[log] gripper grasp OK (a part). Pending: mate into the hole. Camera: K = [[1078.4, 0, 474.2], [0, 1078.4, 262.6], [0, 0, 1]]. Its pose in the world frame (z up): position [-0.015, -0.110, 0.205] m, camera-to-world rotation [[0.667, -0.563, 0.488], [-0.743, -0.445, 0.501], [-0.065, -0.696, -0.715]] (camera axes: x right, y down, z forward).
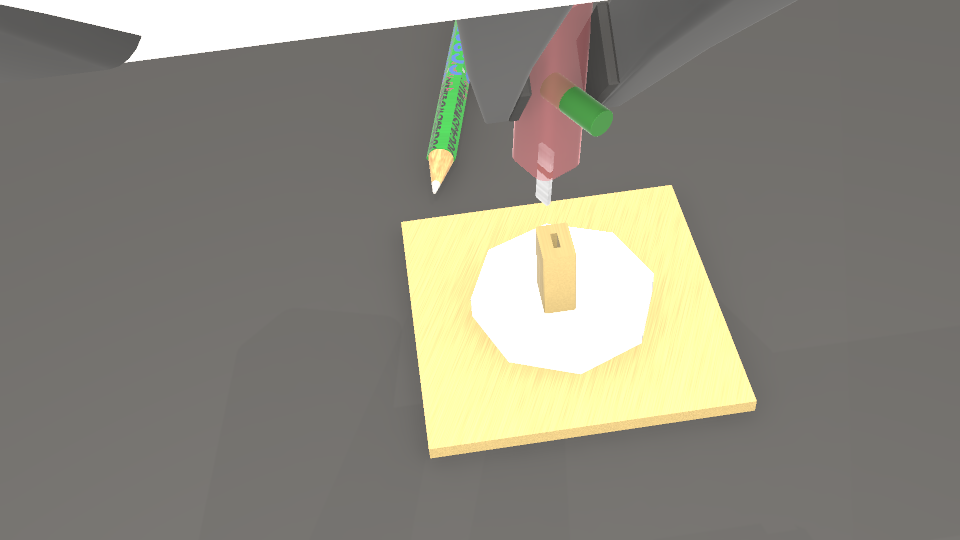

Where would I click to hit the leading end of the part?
[542, 200]

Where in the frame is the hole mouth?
[555, 240]

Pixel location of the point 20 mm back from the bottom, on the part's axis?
[547, 135]

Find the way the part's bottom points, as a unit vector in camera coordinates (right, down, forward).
[0.00, 0.68, 0.73]

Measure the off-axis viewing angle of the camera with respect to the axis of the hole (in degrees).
45.3

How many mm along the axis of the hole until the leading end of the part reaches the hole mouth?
5.4 mm

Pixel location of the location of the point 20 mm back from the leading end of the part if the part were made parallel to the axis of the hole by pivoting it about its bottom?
[541, 133]

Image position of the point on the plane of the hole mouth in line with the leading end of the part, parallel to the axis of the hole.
[543, 217]

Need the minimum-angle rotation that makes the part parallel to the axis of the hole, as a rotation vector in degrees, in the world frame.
[-4, -2, 0]

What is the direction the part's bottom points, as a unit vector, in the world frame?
[-0.03, 0.07, -1.00]

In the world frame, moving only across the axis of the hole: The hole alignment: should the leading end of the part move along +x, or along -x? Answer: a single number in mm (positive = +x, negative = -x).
-4.2

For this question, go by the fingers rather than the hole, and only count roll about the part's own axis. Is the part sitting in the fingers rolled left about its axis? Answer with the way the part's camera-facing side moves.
No

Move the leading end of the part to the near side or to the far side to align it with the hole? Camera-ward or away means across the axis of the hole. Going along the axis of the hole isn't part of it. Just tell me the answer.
Near side

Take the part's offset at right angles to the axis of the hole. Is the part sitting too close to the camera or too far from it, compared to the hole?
Too far

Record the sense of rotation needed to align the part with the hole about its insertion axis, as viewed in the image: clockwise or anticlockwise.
clockwise

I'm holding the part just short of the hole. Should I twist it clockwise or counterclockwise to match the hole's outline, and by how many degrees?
Clockwise, 30.4 degrees.

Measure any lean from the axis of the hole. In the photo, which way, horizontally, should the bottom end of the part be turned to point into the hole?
Right

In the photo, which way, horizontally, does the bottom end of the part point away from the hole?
Left

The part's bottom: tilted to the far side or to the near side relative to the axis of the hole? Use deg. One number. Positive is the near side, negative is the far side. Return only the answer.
-1.3

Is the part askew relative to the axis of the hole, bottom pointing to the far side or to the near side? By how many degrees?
1.3° to the far side
